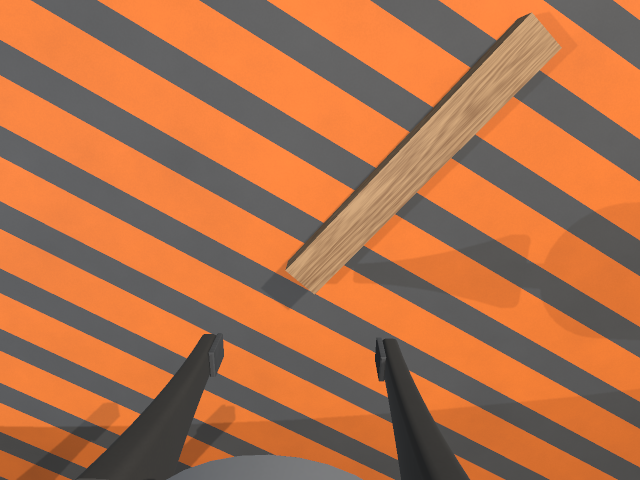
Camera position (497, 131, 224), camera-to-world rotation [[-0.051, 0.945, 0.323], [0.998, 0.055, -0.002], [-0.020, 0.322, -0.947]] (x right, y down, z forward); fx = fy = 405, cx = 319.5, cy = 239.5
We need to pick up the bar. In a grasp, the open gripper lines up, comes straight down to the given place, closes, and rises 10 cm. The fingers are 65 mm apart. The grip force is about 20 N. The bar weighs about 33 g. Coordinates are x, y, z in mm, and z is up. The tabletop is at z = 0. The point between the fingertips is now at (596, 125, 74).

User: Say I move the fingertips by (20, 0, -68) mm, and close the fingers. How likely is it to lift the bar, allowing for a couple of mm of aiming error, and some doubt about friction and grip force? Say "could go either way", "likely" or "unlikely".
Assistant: unlikely

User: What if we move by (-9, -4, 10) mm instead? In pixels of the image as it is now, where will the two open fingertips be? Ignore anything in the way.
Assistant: (207, 337) and (371, 342)

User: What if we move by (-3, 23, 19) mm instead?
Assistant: (272, 370) and (443, 375)
